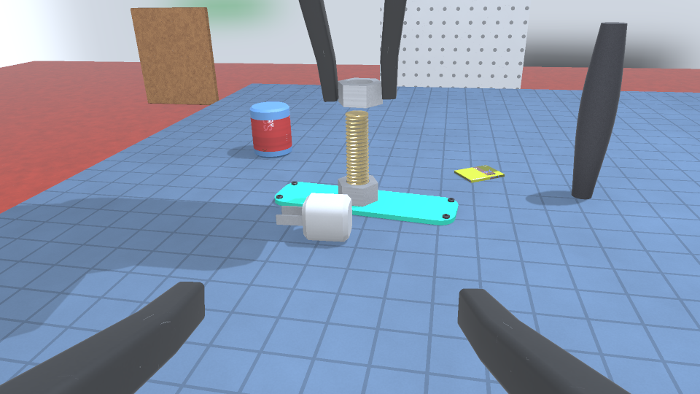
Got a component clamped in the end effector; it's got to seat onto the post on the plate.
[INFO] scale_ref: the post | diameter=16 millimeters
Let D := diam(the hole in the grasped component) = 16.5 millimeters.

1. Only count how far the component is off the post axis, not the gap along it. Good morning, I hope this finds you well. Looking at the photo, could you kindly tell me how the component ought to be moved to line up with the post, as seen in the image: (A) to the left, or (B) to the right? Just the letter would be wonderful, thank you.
A
